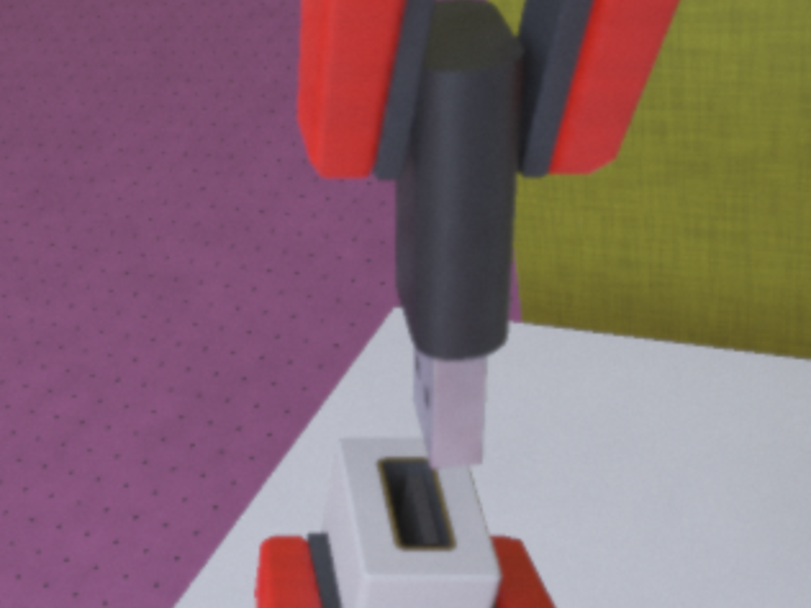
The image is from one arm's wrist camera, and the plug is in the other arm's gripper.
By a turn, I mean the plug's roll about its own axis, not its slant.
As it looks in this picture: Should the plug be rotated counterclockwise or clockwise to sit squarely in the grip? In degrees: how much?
Counterclockwise, 4.2°

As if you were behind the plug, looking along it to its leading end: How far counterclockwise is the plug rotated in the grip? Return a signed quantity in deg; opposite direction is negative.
-4.2

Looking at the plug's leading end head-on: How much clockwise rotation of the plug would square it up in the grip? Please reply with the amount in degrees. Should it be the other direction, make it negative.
4.2

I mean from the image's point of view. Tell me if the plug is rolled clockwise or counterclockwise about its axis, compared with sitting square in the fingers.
Clockwise
